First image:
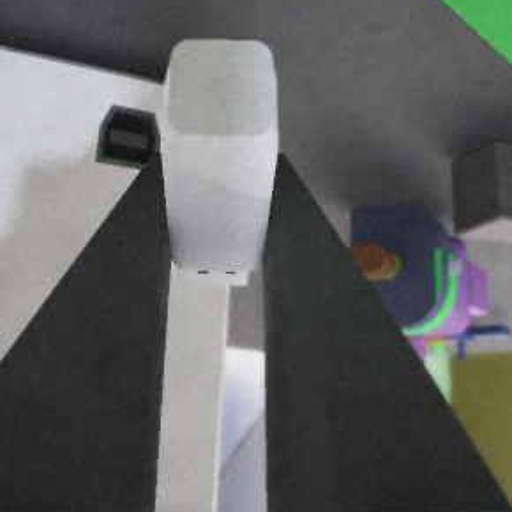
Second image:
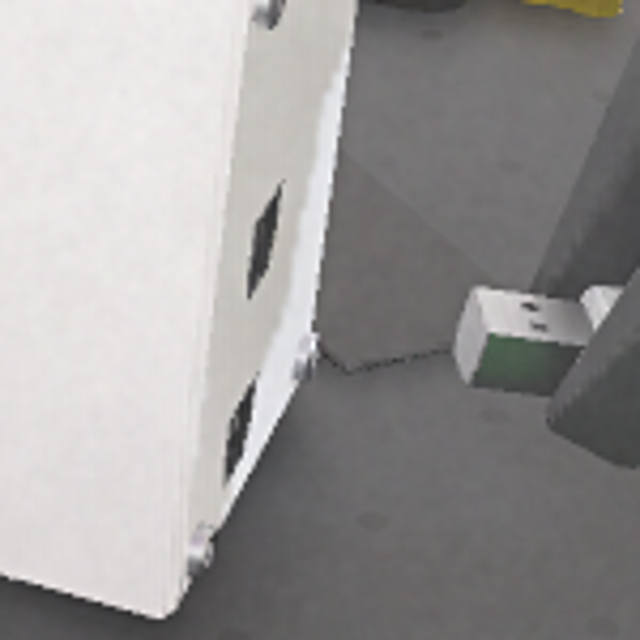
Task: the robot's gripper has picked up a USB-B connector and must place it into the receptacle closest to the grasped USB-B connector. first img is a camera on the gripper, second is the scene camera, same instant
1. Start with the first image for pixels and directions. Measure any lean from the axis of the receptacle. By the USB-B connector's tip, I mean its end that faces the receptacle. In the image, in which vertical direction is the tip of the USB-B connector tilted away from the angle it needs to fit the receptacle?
Down
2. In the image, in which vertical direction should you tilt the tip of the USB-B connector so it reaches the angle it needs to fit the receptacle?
Up
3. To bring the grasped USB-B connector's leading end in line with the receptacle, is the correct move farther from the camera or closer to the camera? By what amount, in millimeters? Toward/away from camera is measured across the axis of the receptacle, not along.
Closer, 6.1 mm
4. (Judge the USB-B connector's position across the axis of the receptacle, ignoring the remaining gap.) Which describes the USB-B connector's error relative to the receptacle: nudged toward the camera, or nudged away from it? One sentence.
It's nudged away from the camera.
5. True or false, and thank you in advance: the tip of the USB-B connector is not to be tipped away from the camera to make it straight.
True
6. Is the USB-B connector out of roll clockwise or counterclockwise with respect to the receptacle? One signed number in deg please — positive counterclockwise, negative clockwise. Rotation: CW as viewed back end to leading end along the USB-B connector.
0.6
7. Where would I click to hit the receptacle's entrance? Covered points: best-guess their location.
[113, 287]
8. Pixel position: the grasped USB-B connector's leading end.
[217, 258]
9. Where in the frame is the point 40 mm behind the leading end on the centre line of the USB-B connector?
[220, 123]
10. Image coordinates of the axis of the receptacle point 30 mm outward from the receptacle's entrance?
[195, 256]
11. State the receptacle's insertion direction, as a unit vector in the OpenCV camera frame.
[-0.48, 0.37, 0.80]
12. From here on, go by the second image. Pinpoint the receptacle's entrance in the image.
[263, 243]
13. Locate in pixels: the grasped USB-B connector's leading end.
[469, 339]
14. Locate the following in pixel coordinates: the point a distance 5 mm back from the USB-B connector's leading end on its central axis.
[517, 346]
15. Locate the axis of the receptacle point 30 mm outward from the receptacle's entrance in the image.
[552, 314]
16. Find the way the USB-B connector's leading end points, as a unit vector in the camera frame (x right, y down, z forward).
[-0.97, -0.15, -0.17]
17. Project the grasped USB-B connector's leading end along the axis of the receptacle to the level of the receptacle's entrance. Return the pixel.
[244, 283]
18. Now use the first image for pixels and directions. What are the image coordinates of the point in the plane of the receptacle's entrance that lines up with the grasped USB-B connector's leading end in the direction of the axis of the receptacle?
[152, 281]
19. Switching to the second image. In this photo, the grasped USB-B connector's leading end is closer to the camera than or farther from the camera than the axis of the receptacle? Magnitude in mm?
Closer, 4.5 mm
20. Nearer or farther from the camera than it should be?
nearer
